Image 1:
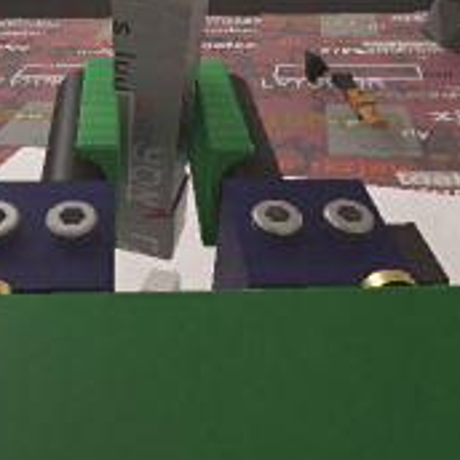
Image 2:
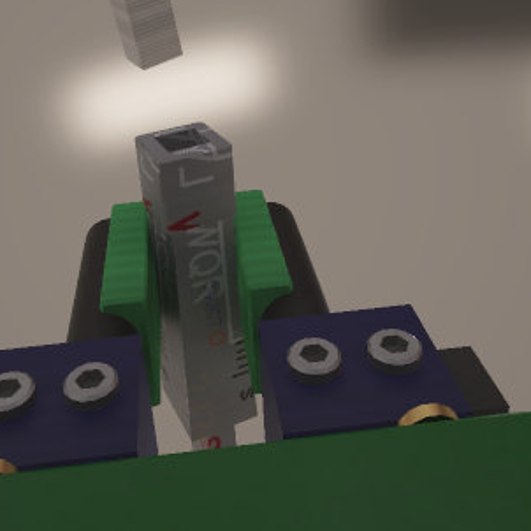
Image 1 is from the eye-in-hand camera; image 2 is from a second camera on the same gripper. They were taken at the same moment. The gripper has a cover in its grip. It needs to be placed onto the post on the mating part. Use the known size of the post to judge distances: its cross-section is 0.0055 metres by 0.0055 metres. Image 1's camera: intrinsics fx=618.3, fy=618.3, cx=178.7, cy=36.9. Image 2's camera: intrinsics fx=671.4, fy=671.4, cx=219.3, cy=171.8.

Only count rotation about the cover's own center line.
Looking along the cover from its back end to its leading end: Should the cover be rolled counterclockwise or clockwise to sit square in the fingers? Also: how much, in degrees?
19 degrees counterclockwise

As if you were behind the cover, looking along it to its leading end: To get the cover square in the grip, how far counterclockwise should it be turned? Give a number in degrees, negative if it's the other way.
19

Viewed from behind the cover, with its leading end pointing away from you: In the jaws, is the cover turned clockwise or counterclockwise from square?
Clockwise
